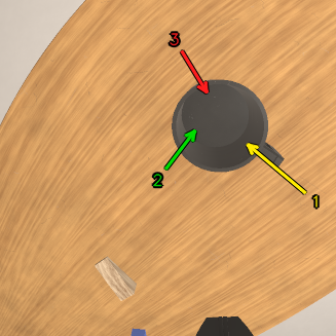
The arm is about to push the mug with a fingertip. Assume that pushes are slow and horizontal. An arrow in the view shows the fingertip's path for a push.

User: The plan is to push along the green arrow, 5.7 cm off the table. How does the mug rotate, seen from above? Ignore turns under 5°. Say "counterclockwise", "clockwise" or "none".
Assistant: clockwise

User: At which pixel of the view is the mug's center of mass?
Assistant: (222, 122)

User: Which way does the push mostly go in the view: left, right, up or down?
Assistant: up

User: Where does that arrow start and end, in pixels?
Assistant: From (166, 168) to (194, 131)
